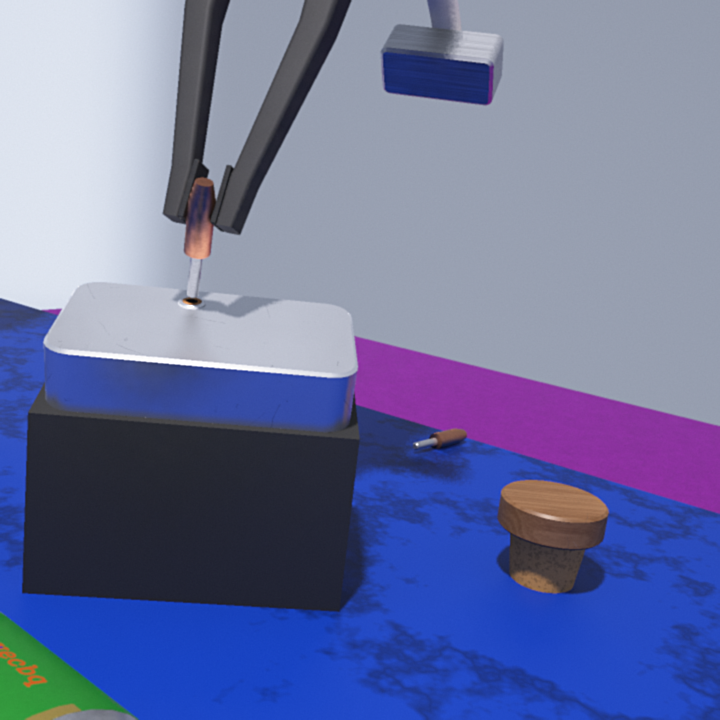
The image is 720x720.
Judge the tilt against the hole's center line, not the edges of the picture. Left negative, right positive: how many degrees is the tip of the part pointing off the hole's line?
-3°

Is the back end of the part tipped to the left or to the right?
right

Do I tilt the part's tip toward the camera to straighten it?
Yes.

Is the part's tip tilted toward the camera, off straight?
No.

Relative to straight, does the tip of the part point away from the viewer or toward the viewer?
away
